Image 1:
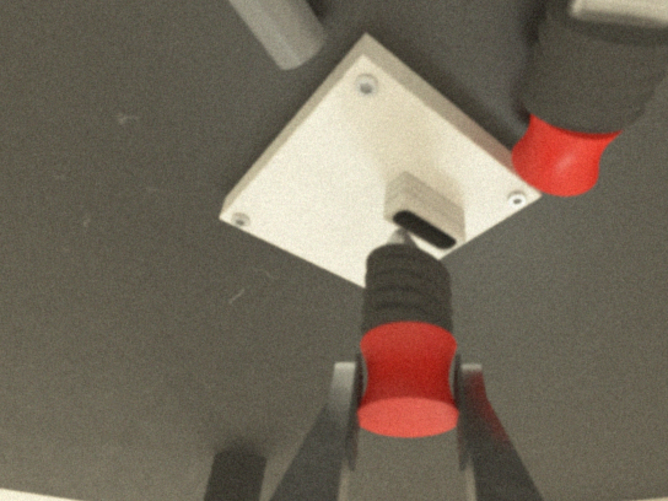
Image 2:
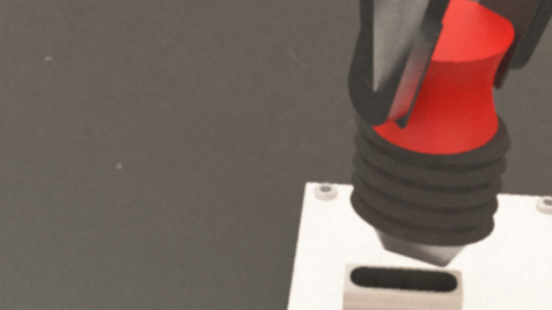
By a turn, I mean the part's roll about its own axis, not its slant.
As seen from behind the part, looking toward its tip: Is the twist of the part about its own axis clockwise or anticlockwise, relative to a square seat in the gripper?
Anticlockwise

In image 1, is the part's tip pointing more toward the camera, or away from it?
Away

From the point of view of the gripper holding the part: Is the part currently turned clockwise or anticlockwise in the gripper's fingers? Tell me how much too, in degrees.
29.0 degrees anticlockwise

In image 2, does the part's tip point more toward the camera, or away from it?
Away
